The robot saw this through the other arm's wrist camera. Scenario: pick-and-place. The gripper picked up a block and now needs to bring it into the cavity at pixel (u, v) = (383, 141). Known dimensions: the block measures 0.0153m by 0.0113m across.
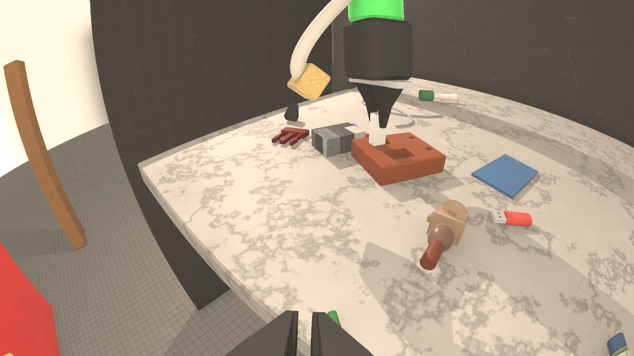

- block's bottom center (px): [376, 143]
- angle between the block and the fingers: 6 degrees
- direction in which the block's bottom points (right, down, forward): [0.02, 0.87, 0.50]
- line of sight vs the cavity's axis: 67 degrees
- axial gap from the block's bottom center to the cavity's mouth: 0.5 mm
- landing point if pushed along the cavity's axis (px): [376, 144]
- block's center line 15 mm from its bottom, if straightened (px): [377, 131]
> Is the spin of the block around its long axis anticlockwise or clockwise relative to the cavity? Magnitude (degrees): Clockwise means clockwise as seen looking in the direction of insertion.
Hard to tell from this view: somewhere between 5 degrees clockwise and 29 degrees anticlockwise. A closer look or another angle would help.
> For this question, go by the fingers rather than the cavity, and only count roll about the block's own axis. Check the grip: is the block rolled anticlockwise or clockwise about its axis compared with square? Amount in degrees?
Hard to tell from this view: probably between 29 degrees clockwise and 5 degrees anticlockwise. I'd look again from closer, or from another side.
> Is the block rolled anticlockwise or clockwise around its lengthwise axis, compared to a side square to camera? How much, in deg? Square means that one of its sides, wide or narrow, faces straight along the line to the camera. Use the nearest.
Can't tell exactly from this view: probably between 19 degrees anticlockwise and 53 degrees anticlockwise. I'd look again from closer, or from another side.
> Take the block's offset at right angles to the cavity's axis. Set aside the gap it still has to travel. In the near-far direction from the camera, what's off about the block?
It's too near the camera.
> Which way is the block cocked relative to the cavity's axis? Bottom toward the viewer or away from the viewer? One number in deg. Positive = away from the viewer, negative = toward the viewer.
0
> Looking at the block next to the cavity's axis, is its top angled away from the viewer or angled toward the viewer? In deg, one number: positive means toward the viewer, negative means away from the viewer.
0
